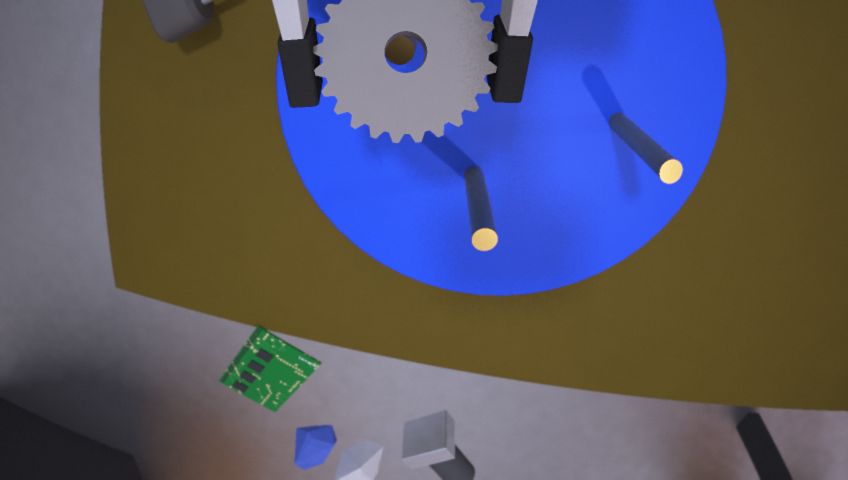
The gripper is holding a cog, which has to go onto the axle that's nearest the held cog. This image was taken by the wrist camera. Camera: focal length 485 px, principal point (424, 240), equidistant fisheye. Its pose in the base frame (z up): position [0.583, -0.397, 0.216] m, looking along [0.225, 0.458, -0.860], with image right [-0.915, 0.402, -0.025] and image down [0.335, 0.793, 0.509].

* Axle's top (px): (399, 50)
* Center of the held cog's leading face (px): (404, 54)
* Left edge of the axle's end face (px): (384, 50)
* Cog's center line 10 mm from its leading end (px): (405, 52)
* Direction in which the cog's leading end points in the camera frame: [-0.06, -0.32, 0.95]
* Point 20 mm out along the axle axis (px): (394, 60)
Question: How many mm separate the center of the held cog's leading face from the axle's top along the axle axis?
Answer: Can't tell exactly when looking along the axis: about 0 to 12 mm. A side view would settle it.
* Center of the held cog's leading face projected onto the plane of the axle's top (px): (406, 50)
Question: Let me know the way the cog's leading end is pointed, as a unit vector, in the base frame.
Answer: [0.16, 0.16, -0.97]
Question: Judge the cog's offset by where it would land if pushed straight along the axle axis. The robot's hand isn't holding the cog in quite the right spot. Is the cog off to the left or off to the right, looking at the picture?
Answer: It's off to the right.
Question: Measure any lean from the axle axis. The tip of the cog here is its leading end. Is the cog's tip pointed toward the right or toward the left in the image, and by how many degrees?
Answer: Toward the left, 5°
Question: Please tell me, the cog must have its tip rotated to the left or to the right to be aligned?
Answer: To the right.
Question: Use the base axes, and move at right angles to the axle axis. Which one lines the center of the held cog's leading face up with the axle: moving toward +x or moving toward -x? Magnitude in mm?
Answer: +x, 2.0 mm
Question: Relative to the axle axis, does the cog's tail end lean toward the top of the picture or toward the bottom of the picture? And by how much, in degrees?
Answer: Up, 12°
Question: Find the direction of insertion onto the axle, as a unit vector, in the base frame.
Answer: [0.00, 0.00, -1.00]
